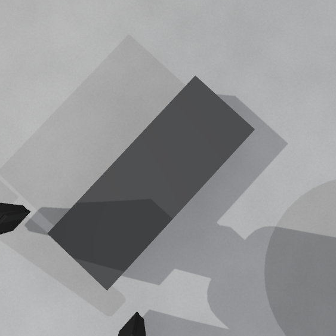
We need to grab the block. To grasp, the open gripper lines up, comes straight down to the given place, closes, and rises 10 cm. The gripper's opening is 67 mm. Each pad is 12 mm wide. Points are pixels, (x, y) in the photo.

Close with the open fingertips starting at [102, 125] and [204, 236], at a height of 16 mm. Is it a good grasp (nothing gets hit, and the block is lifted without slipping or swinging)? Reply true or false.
true
